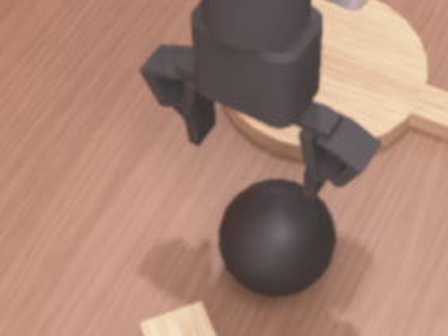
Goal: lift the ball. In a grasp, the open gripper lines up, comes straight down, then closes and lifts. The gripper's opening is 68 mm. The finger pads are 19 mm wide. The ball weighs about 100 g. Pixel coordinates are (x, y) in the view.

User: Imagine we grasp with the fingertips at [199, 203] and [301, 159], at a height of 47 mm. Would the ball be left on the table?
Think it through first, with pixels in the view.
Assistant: Way in: clear.
The fingers overlap it by 11 mm from their tips.
They meet a corner or a slope.
That's too steep for friction to hold.
Answer: Yes.
